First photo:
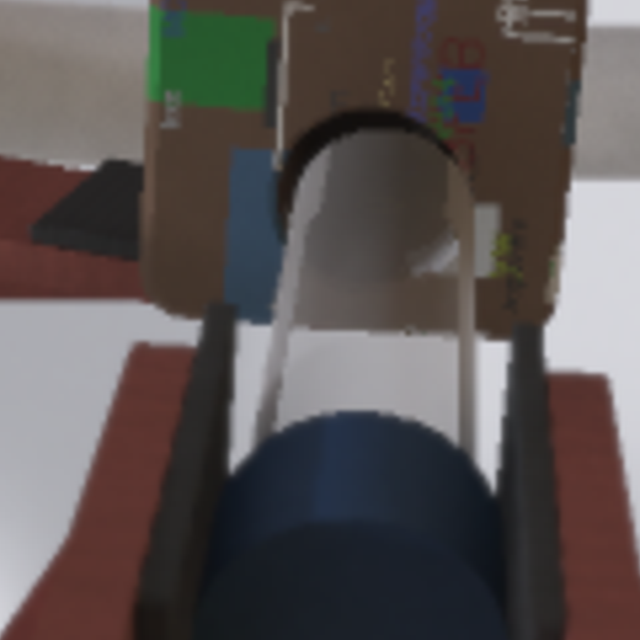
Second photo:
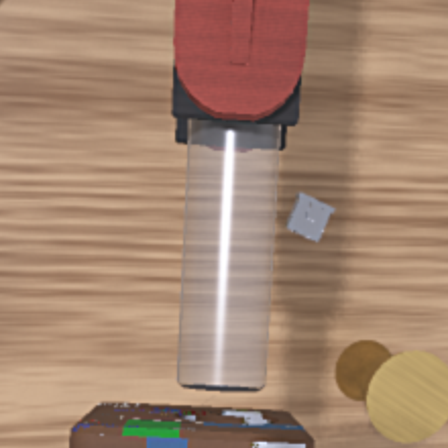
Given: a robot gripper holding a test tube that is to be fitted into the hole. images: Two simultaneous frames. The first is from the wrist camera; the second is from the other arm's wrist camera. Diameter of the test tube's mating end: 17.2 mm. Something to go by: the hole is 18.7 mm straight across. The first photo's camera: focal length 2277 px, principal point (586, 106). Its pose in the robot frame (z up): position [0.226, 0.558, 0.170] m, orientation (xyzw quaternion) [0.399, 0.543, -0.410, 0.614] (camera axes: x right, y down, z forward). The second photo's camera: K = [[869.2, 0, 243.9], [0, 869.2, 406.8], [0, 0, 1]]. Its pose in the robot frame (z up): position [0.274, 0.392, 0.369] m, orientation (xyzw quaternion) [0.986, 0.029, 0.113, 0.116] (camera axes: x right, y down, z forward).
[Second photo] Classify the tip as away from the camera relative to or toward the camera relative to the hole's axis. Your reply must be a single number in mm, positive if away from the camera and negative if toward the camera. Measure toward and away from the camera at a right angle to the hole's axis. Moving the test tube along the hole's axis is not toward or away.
1.2
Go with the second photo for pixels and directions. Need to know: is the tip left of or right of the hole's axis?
left
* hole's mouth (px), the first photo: (371, 201)
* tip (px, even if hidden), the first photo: (384, 209)
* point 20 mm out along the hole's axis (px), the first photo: (364, 284)
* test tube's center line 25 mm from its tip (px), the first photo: (375, 320)
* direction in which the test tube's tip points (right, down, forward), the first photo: [-0.05, -0.34, 0.94]
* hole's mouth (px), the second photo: (227, 417)
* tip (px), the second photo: (220, 388)
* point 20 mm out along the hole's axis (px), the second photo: (232, 312)
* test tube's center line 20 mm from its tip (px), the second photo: (226, 283)
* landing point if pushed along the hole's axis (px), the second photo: (219, 416)
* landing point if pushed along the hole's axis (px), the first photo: (385, 188)
